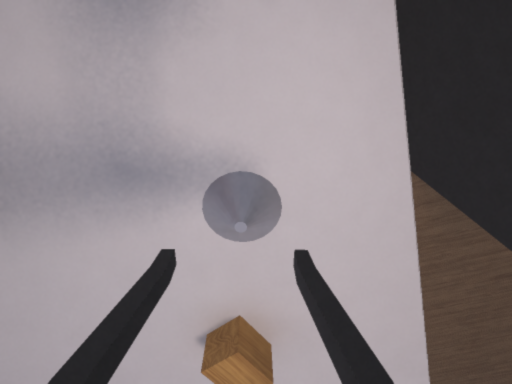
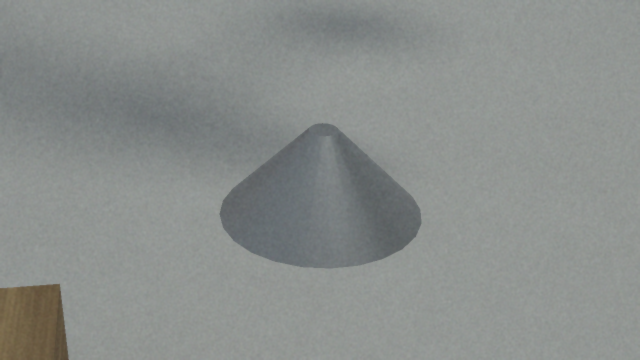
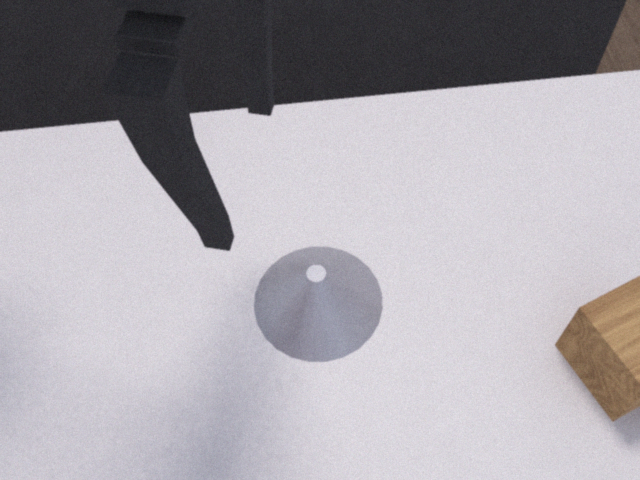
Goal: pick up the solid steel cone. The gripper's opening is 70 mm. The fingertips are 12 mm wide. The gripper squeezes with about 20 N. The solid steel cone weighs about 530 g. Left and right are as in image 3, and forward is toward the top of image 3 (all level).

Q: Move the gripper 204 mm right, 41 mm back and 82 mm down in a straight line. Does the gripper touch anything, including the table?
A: Yes
